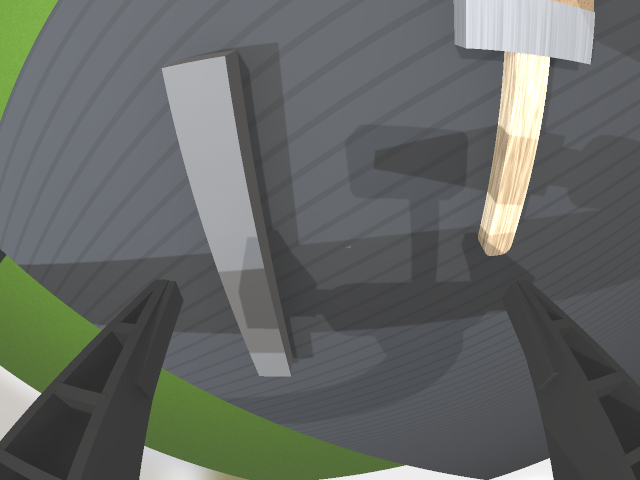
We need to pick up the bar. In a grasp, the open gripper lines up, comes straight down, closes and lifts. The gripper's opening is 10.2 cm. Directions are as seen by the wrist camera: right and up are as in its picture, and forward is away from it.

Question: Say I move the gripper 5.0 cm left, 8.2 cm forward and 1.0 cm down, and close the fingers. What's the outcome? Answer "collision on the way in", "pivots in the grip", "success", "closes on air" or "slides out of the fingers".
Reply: closes on air

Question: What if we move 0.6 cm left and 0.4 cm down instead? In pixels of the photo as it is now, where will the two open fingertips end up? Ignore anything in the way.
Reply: (164, 304) and (489, 305)

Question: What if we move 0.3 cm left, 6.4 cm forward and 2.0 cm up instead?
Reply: (228, 229) and (434, 231)

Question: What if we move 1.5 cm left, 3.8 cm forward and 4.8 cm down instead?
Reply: (191, 382) and (420, 386)

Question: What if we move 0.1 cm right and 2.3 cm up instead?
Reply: (183, 215) and (510, 220)

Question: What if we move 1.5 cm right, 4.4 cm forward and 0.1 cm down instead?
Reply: (256, 279) and (483, 278)

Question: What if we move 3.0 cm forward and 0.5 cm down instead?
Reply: (211, 290) and (466, 291)

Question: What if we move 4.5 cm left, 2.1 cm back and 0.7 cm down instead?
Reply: (34, 313) and (384, 340)
